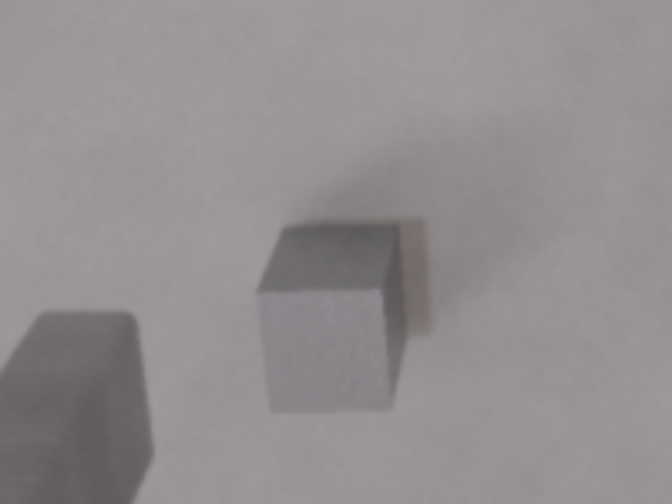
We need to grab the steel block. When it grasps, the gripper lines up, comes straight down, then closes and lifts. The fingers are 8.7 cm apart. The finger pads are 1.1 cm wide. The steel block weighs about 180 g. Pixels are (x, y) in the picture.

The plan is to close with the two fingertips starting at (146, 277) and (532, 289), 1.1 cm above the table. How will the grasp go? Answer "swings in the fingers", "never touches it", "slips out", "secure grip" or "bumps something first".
secure grip
